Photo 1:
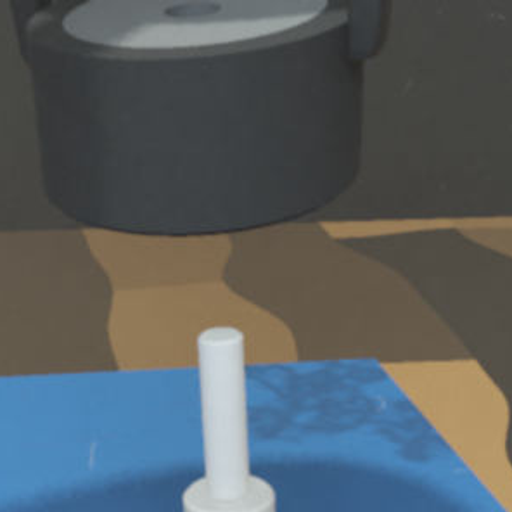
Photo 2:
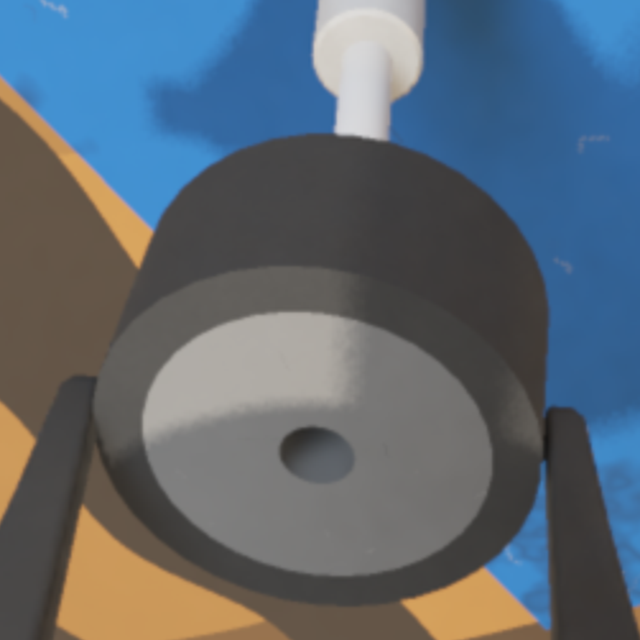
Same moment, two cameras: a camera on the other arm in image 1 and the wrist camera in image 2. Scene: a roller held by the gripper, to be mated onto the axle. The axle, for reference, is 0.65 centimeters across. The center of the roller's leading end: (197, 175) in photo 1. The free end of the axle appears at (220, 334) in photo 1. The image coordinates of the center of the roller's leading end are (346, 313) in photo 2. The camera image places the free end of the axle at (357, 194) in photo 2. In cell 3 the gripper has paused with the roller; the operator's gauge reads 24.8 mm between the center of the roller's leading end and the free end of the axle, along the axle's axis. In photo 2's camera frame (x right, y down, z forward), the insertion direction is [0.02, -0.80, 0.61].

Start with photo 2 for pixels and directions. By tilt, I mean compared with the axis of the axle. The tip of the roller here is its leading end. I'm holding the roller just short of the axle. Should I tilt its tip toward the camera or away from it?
Toward the camera.

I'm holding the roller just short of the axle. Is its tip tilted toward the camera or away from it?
Away from the camera.

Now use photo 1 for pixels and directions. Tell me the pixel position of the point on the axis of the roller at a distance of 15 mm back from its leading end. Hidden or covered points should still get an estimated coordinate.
(194, 64)

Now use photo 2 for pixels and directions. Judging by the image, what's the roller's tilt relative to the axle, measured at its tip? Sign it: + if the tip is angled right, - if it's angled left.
4°

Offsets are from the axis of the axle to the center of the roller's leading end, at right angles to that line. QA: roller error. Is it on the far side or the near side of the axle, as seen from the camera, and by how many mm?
Near side, 4 mm

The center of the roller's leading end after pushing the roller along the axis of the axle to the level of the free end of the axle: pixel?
(358, 163)

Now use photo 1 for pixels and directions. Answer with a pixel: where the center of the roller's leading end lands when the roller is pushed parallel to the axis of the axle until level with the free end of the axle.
(207, 345)

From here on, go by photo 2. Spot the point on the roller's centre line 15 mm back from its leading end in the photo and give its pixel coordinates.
(326, 407)

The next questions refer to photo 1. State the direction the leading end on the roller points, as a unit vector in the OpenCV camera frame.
[0.11, 0.84, 0.53]

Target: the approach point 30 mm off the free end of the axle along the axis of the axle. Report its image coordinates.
(209, 129)

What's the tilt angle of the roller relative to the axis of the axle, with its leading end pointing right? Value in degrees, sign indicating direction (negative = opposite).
-1
